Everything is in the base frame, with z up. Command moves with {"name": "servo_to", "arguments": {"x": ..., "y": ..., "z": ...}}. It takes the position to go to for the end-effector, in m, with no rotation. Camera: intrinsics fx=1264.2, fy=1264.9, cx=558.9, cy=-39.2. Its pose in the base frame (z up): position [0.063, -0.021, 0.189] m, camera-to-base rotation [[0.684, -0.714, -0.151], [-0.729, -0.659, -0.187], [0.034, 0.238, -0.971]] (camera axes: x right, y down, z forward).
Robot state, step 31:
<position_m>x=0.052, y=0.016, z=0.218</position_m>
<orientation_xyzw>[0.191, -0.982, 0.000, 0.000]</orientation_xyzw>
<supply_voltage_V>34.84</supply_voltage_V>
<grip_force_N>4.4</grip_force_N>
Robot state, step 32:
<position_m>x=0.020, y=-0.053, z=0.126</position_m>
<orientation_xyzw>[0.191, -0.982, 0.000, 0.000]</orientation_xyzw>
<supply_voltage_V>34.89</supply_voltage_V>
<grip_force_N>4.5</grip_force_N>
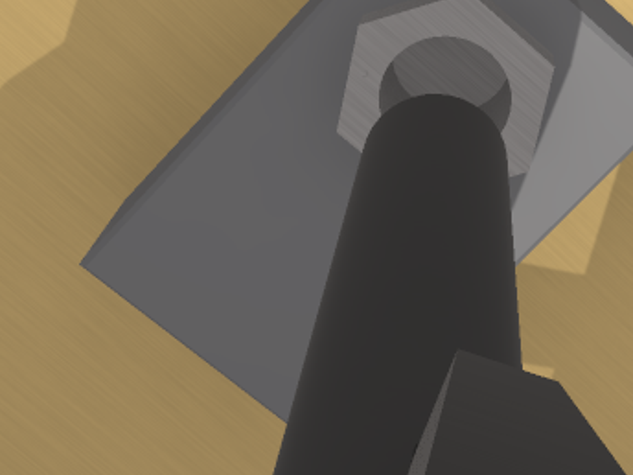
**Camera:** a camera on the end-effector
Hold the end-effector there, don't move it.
{"name": "servo_to", "arguments": {"x": 0.020, "y": -0.053, "z": 0.126}}
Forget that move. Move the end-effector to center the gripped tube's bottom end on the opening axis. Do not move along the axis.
{"name": "servo_to", "arguments": {"x": 0.020, "y": -0.053, "z": 0.126}}
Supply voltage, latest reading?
34.89 V
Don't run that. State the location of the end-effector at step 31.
x=0.052, y=0.016, z=0.218
